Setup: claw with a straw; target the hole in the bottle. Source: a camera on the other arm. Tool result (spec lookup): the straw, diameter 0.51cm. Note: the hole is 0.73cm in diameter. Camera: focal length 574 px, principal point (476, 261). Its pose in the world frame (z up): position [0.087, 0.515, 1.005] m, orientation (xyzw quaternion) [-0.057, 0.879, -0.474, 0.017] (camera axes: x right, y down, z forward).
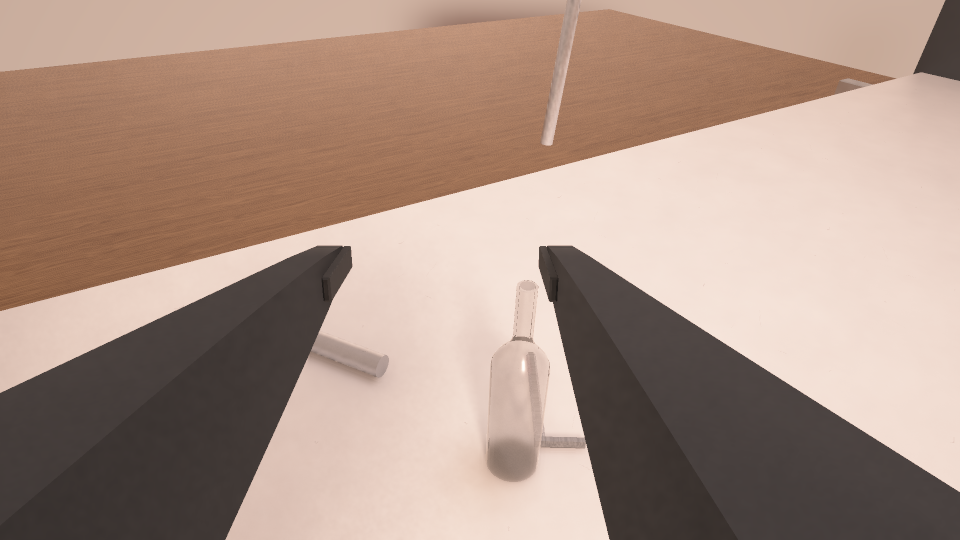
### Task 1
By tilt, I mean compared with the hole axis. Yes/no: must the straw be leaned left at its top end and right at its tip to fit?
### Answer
yes

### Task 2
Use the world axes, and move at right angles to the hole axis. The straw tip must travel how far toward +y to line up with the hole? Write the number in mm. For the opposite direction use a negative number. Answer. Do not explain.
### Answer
9.7

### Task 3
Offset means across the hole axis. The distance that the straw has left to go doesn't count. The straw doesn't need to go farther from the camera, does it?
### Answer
No, it doesn't.

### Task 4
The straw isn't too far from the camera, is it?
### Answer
Yes, it is.

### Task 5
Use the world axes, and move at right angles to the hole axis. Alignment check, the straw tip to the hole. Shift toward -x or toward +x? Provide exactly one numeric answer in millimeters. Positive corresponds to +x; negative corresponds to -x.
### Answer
2.4

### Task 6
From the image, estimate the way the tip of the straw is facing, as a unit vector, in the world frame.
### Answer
[0.09, 0.01, -1.00]

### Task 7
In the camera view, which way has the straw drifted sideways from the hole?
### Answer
To the right

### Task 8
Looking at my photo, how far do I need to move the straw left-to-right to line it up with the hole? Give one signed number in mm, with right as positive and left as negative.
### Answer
-2.2 mm
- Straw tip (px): (546, 143)
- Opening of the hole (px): (527, 285)
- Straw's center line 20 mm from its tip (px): (555, 95)
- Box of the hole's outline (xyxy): [519, 281, 535, 290]
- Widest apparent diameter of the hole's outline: 16 px
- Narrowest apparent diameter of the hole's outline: 9 px
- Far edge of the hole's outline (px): (528, 281)
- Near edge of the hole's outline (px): (527, 290)
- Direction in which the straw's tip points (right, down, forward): [-0.12, 0.83, 0.54]
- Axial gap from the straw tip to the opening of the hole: 65.8 mm
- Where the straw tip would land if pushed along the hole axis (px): (533, 274)
